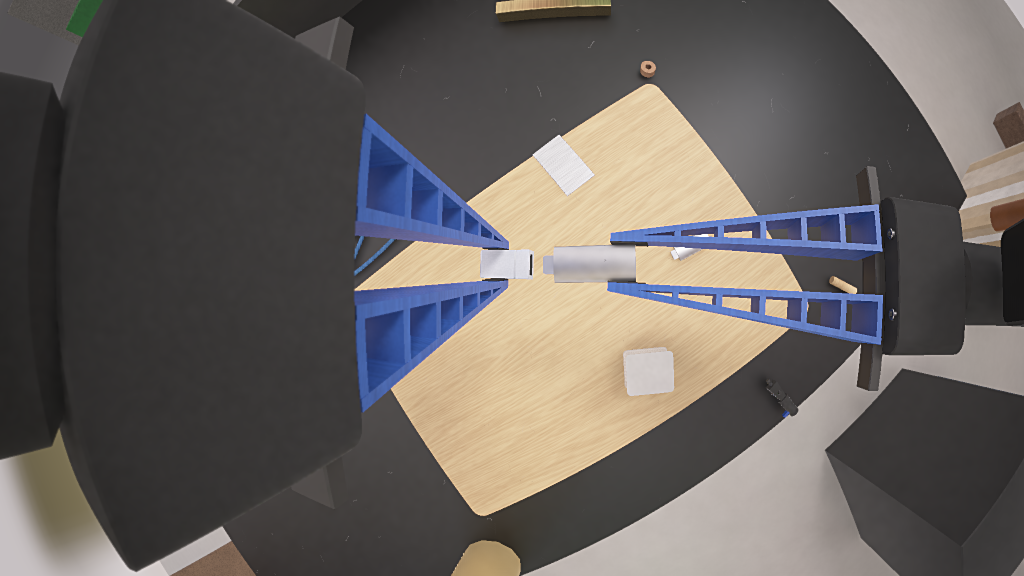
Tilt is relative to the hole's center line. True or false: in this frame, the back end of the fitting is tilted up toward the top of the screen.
True

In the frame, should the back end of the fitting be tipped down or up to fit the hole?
down

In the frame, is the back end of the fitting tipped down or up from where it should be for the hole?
up
